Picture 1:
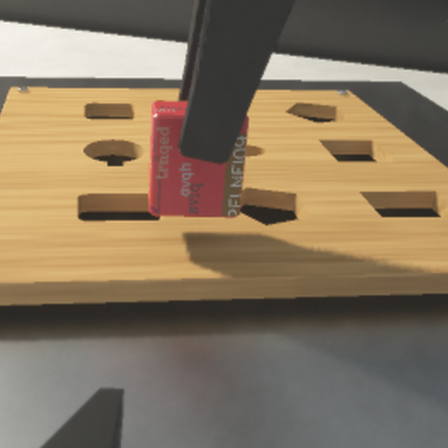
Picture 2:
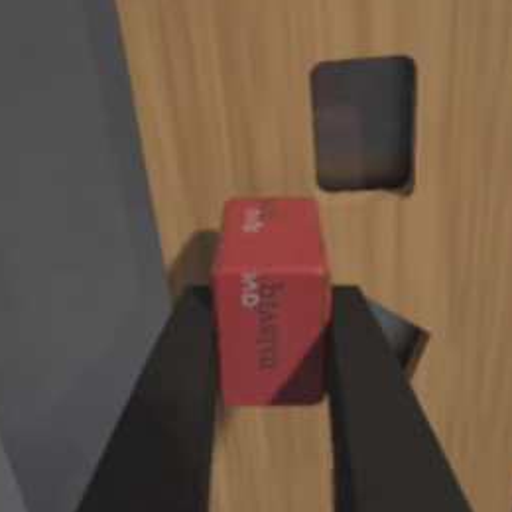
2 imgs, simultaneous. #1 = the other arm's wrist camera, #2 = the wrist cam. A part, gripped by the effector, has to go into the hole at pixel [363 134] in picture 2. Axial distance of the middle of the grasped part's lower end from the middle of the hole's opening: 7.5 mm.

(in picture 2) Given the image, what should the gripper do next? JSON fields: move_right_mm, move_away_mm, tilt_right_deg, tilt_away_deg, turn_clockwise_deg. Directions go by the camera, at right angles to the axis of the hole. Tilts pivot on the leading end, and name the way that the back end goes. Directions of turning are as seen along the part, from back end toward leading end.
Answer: {"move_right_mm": 13.3, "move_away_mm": -17.1, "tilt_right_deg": -4, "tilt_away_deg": 0, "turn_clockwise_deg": -4}
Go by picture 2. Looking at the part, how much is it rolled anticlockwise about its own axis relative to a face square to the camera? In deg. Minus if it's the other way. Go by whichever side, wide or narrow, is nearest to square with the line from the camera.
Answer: 0
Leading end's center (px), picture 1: [192, 205]
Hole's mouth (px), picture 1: [120, 206]
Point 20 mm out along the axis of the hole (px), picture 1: [121, 133]
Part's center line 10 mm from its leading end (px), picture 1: [195, 165]
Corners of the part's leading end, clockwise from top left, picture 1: [150, 194], [230, 196], [237, 217], [152, 216]
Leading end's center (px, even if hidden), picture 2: [271, 258]
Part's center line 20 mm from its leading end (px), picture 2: [271, 329]
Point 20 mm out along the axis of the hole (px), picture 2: [371, 181]
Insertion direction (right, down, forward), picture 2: [0.09, -0.50, 0.86]
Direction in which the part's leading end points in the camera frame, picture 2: [0.02, -0.49, 0.87]
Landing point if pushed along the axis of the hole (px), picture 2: [274, 238]
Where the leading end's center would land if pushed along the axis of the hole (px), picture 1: [190, 233]
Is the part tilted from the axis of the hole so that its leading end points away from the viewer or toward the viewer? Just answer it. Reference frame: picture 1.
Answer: Toward
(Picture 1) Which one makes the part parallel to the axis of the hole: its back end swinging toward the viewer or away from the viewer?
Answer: Toward
